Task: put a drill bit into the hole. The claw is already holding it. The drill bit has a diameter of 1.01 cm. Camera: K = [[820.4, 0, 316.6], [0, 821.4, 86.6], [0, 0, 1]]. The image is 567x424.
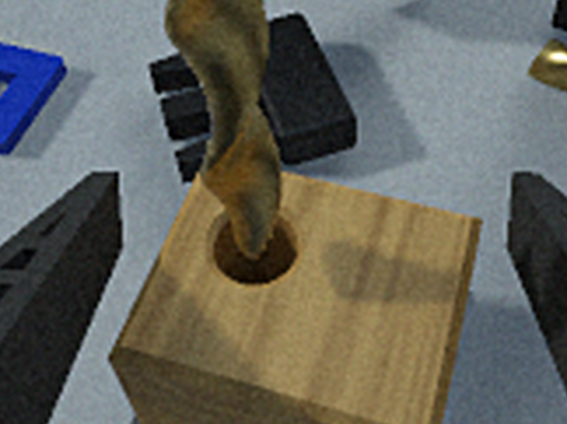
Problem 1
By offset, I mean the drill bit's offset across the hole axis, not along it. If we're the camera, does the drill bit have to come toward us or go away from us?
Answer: away from us
